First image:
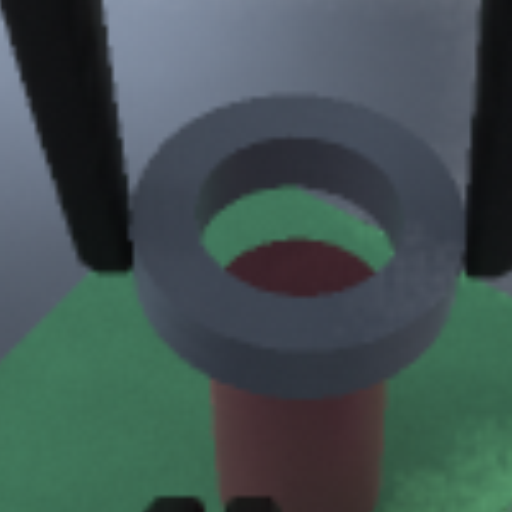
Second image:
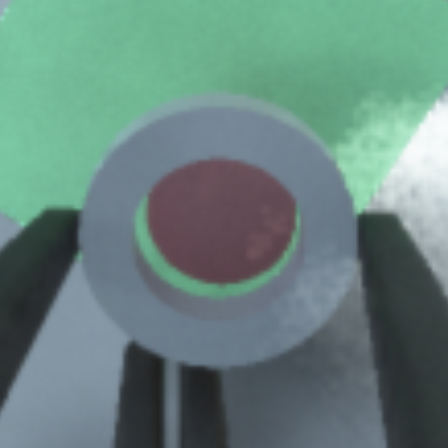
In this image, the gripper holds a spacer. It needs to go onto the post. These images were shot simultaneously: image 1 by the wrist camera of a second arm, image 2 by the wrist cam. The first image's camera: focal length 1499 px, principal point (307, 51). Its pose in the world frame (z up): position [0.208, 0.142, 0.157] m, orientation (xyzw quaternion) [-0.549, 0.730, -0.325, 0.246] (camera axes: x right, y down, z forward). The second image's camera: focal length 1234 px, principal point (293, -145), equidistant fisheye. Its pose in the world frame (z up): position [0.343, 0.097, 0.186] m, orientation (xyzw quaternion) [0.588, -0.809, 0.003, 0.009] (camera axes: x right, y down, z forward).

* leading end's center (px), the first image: (295, 263)
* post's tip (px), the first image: (297, 309)
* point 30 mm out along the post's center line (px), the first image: (295, 96)
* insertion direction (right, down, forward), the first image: [0.00, 0.74, 0.67]
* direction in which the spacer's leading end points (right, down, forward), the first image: [-0.06, 0.73, 0.68]
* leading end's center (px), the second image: (217, 221)
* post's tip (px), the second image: (221, 214)
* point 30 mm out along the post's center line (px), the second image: (209, 298)
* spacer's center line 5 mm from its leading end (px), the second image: (218, 234)
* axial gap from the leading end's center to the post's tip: 6.0 mm
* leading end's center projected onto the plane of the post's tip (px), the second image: (219, 207)
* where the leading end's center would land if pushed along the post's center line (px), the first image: (296, 301)
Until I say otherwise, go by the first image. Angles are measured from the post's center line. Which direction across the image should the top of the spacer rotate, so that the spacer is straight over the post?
Left
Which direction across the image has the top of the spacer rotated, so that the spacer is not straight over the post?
Right
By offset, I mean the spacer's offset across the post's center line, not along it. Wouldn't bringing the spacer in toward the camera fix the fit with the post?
Yes
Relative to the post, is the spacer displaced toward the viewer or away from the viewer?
Away from the viewer
